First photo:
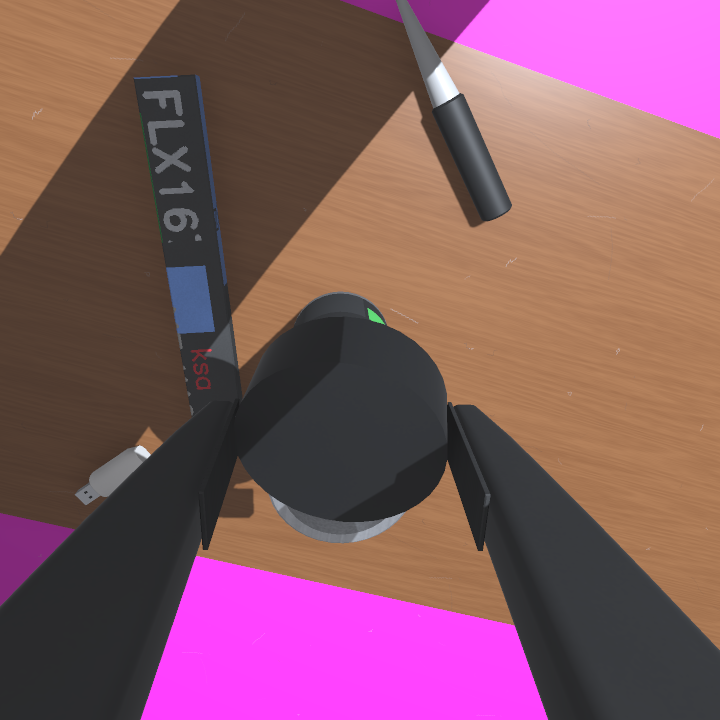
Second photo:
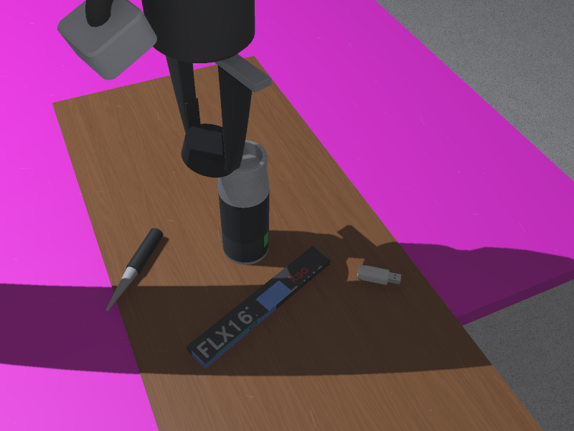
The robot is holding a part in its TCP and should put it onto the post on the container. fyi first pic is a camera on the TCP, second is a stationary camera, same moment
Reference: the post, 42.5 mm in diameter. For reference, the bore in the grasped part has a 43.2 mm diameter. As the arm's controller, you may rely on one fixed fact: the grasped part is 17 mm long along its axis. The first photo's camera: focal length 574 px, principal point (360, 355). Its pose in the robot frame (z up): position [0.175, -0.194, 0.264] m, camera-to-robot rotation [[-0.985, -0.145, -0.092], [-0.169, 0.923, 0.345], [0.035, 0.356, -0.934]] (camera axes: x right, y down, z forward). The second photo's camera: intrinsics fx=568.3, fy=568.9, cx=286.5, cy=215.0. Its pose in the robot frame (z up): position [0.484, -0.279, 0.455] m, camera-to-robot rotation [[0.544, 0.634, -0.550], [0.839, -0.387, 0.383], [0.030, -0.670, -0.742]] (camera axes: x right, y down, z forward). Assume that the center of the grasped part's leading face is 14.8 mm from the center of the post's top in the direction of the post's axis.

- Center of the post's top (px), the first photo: (341, 483)
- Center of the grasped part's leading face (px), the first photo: (349, 399)
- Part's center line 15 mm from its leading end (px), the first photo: (340, 442)
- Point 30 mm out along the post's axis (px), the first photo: (342, 556)
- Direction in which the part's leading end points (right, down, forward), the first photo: [0.12, -0.56, 0.82]
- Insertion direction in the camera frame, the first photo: [-0.04, -0.36, 0.93]
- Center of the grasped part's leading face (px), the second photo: (209, 158)
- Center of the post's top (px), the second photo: (242, 155)
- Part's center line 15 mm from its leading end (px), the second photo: (213, 144)
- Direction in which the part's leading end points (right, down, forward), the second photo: [-0.30, 0.67, 0.67]
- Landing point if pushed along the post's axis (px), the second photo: (210, 171)
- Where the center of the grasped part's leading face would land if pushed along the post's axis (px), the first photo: (348, 375)

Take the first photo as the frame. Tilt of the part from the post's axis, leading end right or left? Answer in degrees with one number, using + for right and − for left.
9

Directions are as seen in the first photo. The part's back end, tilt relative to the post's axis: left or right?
Left

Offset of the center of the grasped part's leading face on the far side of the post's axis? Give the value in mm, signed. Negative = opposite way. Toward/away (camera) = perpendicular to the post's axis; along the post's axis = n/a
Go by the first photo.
-33.2

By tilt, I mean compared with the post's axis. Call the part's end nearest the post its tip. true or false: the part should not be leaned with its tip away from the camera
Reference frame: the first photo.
false

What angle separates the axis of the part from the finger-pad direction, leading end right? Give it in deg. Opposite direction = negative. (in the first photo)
8

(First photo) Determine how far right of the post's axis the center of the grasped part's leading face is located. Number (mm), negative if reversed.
2.4

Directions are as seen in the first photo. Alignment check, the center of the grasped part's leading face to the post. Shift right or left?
Left
